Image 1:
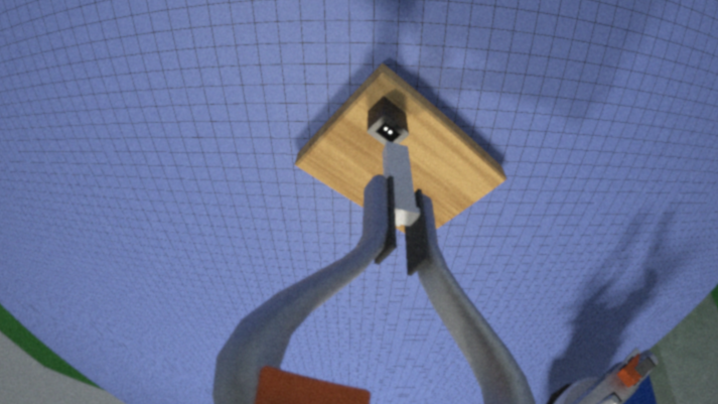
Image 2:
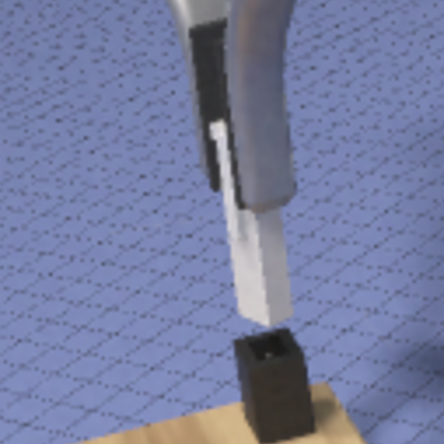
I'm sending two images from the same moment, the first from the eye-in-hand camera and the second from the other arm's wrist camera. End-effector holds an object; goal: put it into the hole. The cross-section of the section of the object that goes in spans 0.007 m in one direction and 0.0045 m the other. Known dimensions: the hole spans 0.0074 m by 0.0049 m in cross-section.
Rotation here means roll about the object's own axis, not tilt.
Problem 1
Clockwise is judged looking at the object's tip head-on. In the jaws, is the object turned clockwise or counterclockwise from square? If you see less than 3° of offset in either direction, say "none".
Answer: Clockwise
